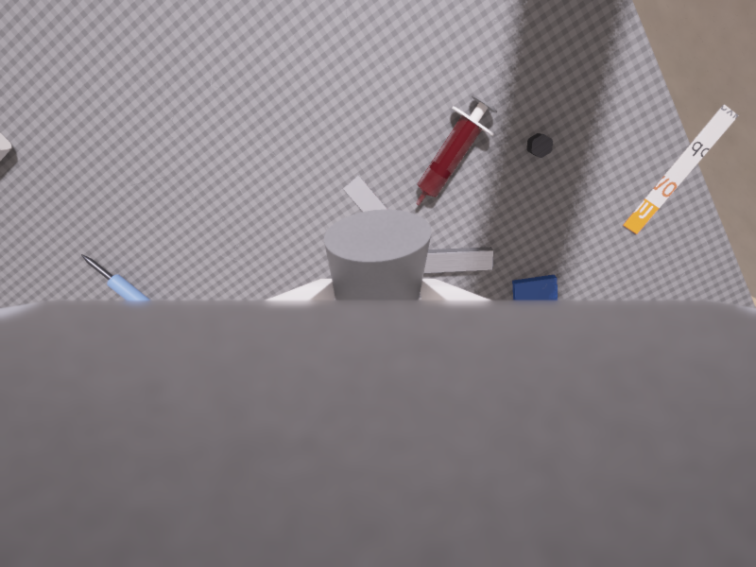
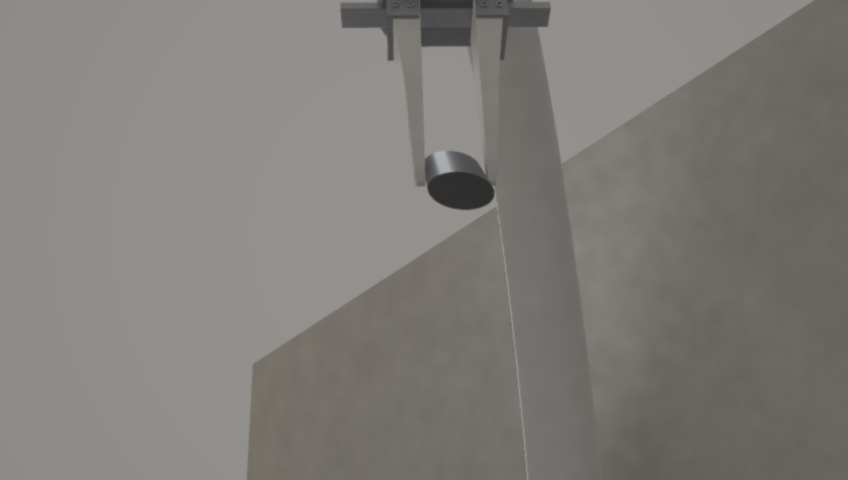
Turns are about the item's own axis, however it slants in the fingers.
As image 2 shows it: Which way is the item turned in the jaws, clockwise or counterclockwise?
clockwise

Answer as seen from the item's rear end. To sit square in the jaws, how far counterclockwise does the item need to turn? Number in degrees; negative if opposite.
-8

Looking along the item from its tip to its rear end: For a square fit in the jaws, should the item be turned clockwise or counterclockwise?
counterclockwise
